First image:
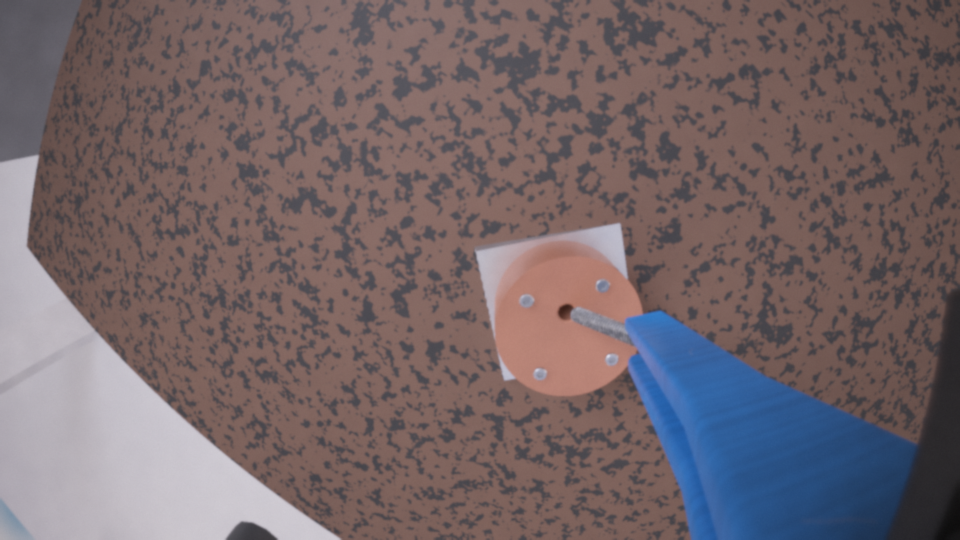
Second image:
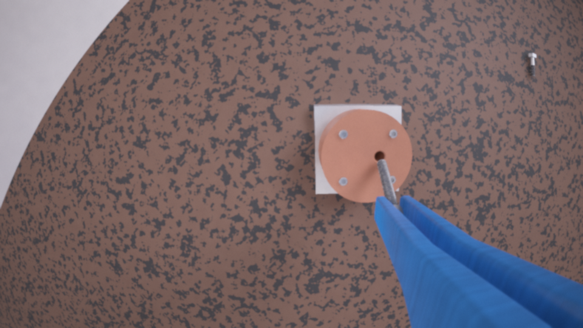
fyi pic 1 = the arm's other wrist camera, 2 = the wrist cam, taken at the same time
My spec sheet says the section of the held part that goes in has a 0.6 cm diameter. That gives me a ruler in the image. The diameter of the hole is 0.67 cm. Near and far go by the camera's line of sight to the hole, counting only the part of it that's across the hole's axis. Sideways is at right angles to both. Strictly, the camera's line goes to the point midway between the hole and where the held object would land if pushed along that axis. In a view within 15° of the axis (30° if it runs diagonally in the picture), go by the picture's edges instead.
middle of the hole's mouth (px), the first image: (567, 313)
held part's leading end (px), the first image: (576, 314)
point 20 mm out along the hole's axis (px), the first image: (575, 333)
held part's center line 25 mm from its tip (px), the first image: (623, 332)
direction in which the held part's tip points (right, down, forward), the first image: [-0.47, -0.18, 0.87]
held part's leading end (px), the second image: (381, 162)
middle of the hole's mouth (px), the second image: (379, 156)
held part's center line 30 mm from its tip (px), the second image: (391, 200)
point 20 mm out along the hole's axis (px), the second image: (389, 163)
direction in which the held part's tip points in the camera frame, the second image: [0.05, -0.66, 0.75]
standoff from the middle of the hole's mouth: 3.5 mm
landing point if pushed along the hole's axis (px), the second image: (380, 161)
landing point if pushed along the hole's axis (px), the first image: (574, 310)
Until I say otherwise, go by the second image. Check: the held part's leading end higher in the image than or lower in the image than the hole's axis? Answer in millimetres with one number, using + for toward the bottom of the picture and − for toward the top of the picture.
3.1
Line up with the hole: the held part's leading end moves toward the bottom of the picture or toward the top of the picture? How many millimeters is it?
up, 3.1 mm
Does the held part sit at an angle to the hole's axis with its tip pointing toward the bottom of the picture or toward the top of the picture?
up
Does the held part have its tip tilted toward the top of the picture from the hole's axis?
yes
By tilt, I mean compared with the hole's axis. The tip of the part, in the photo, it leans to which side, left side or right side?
right
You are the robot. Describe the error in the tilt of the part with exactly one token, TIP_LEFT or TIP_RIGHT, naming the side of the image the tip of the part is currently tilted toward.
TIP_RIGHT
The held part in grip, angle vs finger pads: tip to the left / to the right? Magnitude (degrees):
right, 3 degrees
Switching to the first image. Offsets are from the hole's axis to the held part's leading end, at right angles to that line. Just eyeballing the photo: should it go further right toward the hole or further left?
It should go further left.
